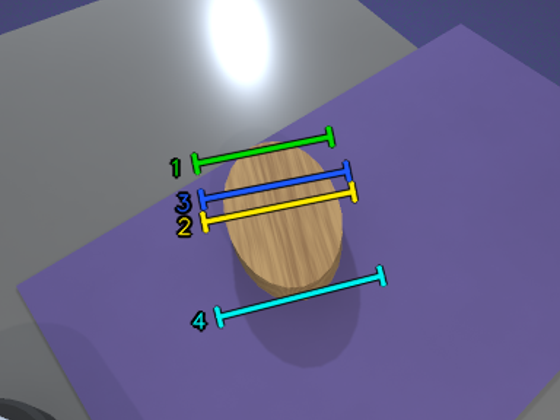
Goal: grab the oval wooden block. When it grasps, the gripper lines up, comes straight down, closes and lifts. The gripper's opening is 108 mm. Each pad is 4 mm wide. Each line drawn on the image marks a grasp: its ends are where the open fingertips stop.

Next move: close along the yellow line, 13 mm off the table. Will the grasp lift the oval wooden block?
Yes.
